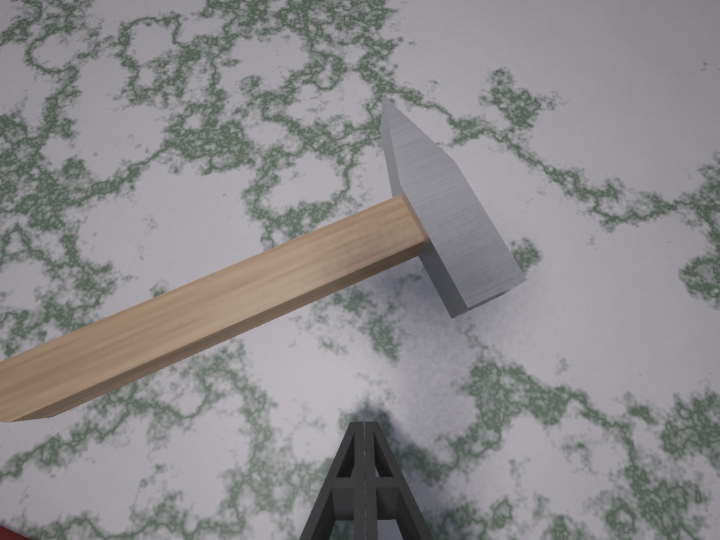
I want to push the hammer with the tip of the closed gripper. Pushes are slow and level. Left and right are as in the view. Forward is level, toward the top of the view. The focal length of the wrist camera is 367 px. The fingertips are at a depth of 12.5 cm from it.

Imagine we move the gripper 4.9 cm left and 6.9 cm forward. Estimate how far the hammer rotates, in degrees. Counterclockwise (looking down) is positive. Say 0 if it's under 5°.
-25
